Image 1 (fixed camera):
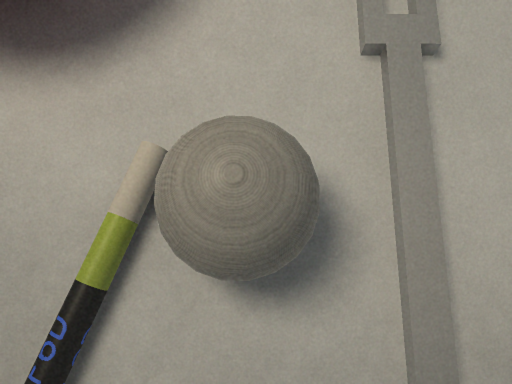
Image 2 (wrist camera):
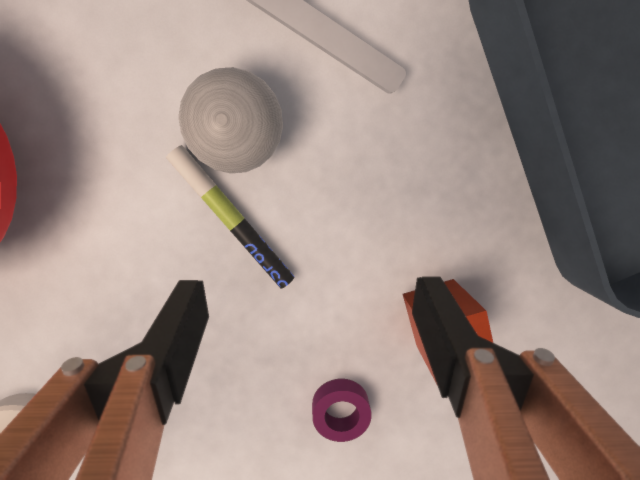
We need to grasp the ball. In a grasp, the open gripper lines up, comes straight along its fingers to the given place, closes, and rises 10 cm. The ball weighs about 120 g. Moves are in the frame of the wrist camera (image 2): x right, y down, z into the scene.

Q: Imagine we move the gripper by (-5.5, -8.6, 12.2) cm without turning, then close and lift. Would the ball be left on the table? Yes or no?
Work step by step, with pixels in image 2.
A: Open fingertips: (175, 137) and (284, 137)
Their height above the table: 6.3 cm
Way in: clear.
The fingers overlap it by 0.6 cm from their tips.
They meet a corner or a slope.
That's too steep for friction to hold.
Answer: Yes

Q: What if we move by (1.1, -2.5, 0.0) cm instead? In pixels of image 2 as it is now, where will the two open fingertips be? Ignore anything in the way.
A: (237, 225) and (444, 222)

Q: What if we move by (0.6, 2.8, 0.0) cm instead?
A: (224, 381) and (431, 377)
